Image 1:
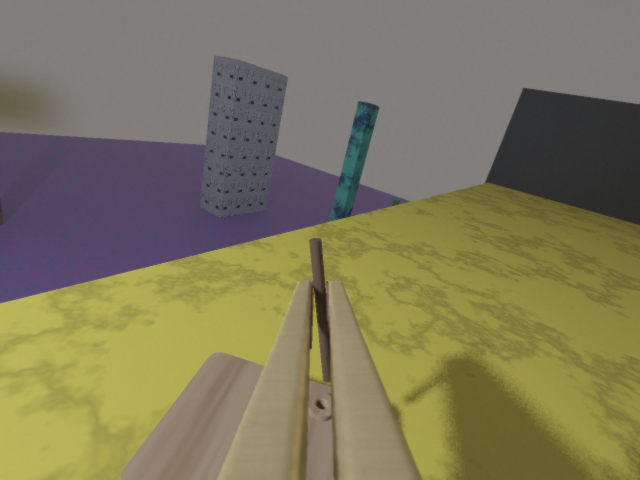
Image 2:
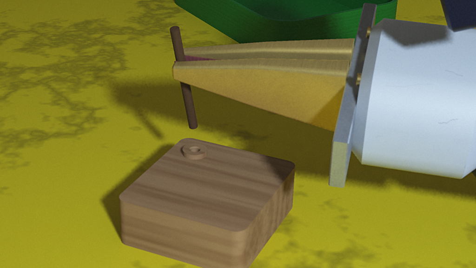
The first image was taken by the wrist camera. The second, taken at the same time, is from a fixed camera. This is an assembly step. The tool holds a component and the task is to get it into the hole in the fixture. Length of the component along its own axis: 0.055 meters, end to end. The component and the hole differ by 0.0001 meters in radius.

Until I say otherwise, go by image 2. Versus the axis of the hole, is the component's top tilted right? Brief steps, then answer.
Bottom at (193, 126)
50 mm back along its center line: (176, 38)
If it were straight, that would be at (193, 22)
The difference has a component of 17.0 px left
At about 2.37 px/mm, that's 17.0 / 2.37 = 7.2 mm
Its top leans asin(7.2 / 50) = 8° that way, so its bottom points right
Answer: No

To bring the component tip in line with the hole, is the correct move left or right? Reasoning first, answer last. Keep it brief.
Bottom at (193, 126), hole at (194, 149)
Gap along the axis ≈ 11.9 mm
Pushed straight in, it lands at (193, 149)
Its miss has a component of 1.6 px left
Scale that way ≈ 2.16 px/mm
Offset = 1.6 / 2.16 = 0.7 mm
Answer: Right

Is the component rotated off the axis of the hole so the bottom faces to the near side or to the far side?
Far side
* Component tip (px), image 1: (328, 378)
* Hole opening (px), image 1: (322, 403)
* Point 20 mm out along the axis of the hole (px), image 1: (333, 363)
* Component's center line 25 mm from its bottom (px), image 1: (322, 320)
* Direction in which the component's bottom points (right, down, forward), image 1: [0.09, 0.95, 0.30]
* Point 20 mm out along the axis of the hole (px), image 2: (195, 110)
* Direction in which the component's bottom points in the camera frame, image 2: [0.10, 0.72, 0.68]
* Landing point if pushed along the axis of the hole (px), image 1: (321, 402)

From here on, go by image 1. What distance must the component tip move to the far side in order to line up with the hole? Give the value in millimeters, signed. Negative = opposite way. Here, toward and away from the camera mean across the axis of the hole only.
-0.6

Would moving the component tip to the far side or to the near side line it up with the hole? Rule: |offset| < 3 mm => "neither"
neither
